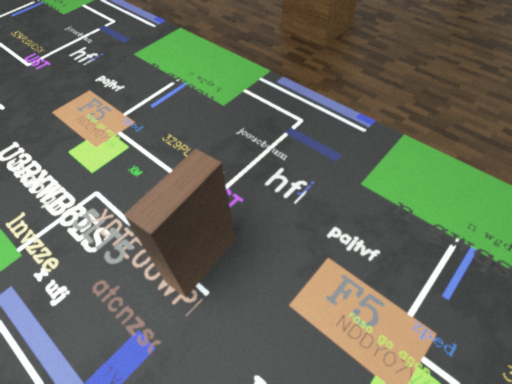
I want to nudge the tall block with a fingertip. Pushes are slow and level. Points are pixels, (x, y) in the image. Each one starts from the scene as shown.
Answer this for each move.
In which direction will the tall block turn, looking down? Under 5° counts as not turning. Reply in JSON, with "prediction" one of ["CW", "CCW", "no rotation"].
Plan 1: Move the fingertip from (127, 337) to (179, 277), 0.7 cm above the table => {"prediction": "no rotation"}
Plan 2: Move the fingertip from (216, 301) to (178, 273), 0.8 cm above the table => {"prediction": "CW"}
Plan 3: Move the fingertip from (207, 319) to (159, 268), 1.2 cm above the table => {"prediction": "CW"}
